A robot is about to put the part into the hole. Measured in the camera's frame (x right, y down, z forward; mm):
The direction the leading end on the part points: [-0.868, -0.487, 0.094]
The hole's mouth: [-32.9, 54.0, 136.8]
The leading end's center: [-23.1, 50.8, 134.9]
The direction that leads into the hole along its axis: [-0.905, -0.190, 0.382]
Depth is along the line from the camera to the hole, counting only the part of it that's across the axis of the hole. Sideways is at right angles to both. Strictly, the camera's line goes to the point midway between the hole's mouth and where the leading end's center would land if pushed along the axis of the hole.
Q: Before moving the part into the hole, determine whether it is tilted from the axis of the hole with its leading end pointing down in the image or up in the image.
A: Up

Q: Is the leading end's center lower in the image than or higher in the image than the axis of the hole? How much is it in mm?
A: 5 mm higher

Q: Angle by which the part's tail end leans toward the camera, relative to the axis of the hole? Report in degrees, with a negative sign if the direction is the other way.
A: -22
